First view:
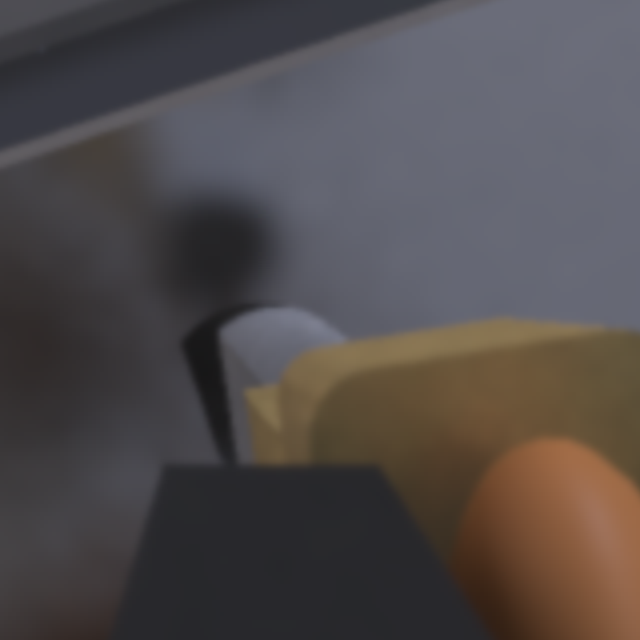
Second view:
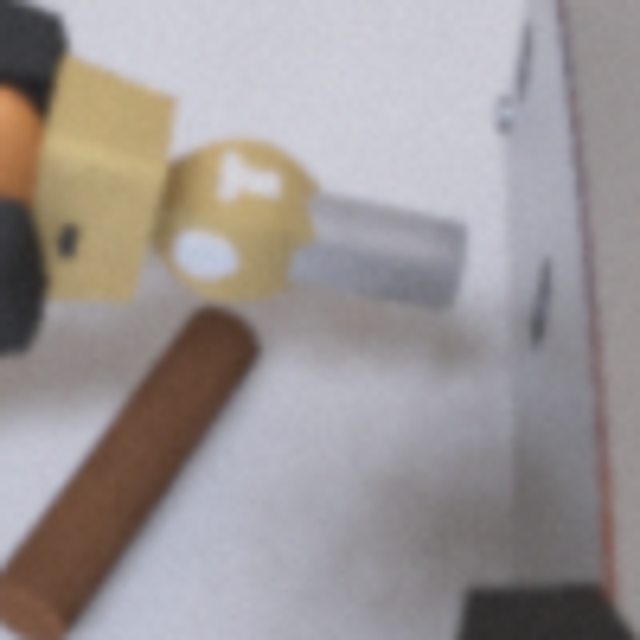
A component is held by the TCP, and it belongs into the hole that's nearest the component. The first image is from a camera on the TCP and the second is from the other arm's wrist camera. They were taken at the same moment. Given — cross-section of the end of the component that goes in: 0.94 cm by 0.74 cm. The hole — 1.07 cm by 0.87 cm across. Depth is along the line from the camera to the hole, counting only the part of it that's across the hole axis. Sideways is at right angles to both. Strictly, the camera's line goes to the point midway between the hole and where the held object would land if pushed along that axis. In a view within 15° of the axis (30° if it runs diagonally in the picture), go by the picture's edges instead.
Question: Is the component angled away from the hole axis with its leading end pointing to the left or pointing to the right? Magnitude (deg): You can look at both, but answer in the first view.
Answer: 5° left

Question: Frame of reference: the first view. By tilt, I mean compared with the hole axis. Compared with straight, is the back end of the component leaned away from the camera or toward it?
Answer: Toward the camera

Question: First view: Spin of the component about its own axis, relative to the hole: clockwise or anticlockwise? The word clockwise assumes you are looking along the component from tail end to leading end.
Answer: clockwise

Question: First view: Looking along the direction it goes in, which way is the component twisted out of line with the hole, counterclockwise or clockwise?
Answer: It's twisted 11° clockwise out of line.

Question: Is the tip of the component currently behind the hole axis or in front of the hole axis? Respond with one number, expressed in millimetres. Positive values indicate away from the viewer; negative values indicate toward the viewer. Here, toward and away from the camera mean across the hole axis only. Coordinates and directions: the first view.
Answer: -5

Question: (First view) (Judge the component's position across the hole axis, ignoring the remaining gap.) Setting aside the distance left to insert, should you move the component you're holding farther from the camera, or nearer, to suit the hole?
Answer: Farther
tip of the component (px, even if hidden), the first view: (275, 389)
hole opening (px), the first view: (253, 385)
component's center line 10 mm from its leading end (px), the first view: (320, 442)
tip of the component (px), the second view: (453, 266)
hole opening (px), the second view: (539, 306)
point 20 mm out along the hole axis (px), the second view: (347, 284)
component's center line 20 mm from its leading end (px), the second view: (259, 225)
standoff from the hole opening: 10 mm
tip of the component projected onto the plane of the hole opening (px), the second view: (548, 277)
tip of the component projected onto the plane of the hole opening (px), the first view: (240, 316)

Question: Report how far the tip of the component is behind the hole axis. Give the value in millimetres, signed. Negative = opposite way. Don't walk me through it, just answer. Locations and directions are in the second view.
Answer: -3

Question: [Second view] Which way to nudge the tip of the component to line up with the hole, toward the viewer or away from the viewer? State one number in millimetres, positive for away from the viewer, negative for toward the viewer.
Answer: 3

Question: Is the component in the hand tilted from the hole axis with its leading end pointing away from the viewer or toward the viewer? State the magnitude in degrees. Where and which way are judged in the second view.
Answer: 10° away

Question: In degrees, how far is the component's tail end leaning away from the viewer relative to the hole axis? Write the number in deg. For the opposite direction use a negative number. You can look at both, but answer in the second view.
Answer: -10
